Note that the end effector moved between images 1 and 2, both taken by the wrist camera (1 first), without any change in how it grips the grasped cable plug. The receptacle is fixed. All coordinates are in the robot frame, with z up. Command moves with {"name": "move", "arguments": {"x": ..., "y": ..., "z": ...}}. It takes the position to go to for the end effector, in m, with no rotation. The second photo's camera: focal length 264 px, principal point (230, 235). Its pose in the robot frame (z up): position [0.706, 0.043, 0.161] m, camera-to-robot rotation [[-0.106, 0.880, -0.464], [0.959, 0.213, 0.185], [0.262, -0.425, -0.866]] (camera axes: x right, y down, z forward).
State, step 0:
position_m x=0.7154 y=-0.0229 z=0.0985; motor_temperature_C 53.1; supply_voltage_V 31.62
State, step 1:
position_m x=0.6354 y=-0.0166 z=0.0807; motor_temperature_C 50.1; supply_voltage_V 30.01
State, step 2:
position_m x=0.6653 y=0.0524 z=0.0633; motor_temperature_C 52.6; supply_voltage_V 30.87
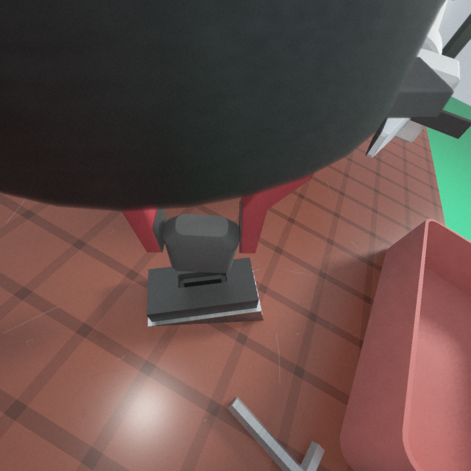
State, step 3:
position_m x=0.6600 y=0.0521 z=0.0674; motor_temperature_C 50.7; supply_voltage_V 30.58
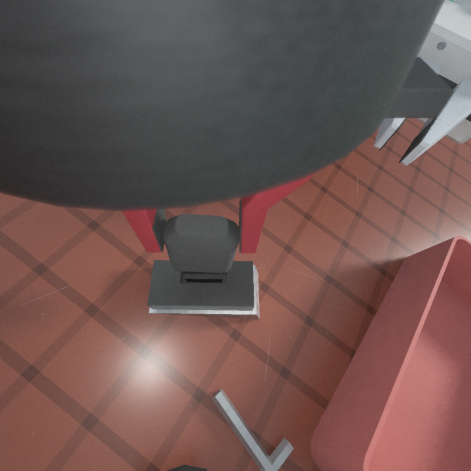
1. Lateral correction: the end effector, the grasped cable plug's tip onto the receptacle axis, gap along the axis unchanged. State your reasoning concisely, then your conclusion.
Now at x=0.6600 y=0.0521 z=0.0674
Move by x=0.0007 y=-0.0007 z=-0.0002
x: 0.6600 + 0.0007 = 0.6607
y: 0.0521 - 0.0007 = 0.0514
z: 0.0674 - 0.0002 = 0.0672
Answer: {"name": "move", "arguments": {"x": 0.6607, "y": 0.0514, "z": 0.0672}}
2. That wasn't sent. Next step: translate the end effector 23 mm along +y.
{"name": "move", "arguments": {"x": 0.6600, "y": 0.0751, "z": 0.0674}}
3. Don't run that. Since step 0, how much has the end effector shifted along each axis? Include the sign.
x=-0.0554 y=0.0750 z=-0.0311
